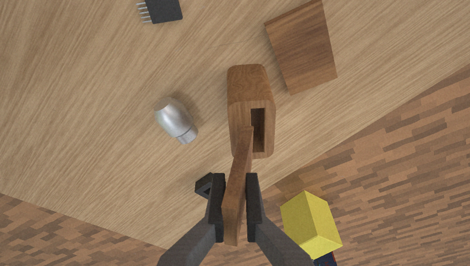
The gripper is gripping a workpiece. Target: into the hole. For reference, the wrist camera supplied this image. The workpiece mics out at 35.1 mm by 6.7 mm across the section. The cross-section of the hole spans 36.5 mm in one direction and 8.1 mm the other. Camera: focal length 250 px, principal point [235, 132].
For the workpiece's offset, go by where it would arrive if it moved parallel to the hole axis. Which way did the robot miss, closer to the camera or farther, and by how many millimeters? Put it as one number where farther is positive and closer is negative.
+6.8 mm

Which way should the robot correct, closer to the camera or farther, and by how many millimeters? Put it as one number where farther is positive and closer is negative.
-6.8 mm

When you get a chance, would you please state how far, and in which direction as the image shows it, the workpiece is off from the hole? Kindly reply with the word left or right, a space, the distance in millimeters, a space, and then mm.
left 7.5 mm

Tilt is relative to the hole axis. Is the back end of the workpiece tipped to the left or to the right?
left

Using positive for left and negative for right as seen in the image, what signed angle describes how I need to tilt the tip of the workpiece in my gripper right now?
12°

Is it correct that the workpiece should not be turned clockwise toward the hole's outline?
Yes

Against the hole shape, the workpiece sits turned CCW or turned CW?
CW

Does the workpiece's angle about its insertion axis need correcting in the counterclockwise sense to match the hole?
Yes.
